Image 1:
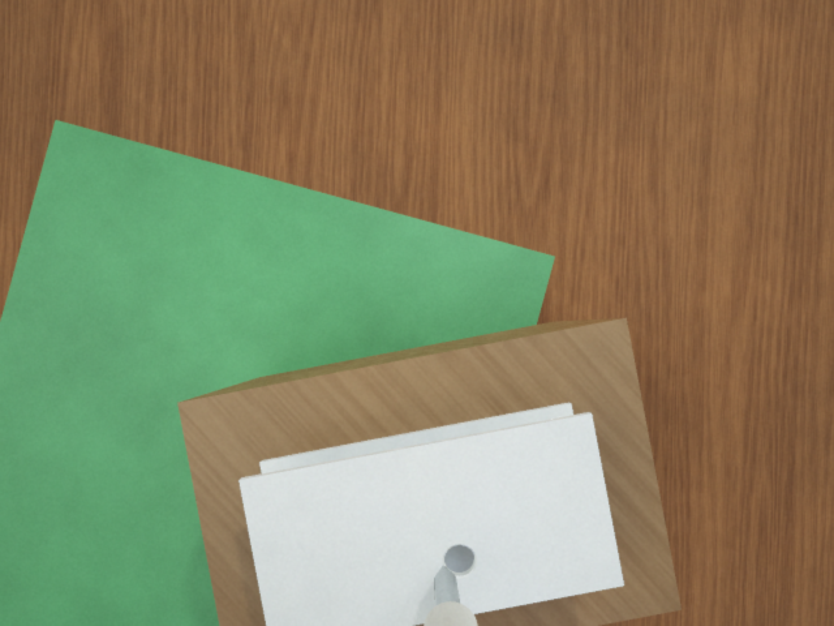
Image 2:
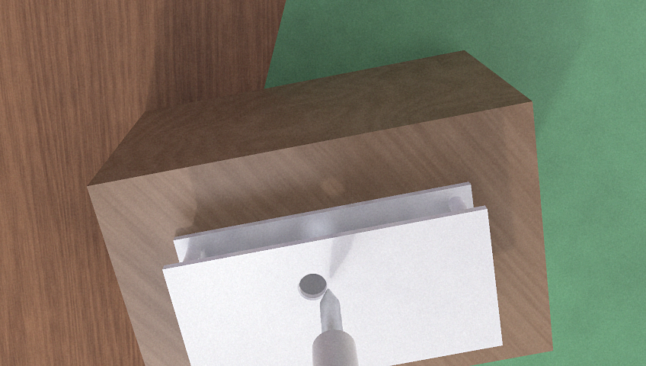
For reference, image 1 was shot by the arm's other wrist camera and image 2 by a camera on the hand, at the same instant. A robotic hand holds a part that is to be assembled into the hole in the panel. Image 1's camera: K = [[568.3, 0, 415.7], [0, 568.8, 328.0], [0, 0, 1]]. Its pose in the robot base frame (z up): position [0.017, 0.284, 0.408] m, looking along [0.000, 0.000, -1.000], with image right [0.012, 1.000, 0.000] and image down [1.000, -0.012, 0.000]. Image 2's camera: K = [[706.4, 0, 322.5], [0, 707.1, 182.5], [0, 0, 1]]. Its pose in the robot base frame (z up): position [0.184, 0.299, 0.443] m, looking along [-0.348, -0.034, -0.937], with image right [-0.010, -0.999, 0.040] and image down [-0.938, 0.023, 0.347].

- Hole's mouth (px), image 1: [459, 561]
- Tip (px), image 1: [443, 566]
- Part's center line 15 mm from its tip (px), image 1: [446, 593]
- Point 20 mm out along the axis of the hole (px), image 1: [466, 595]
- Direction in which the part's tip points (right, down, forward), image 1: [0.00, 0.00, 1.00]
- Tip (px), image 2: [328, 289]
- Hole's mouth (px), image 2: [312, 286]
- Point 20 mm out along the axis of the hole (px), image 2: [314, 321]
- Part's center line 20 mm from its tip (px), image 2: [331, 325]
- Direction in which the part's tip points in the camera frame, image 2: [-0.04, -0.35, 0.94]
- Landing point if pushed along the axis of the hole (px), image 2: [327, 285]
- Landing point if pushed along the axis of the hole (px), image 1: [443, 562]
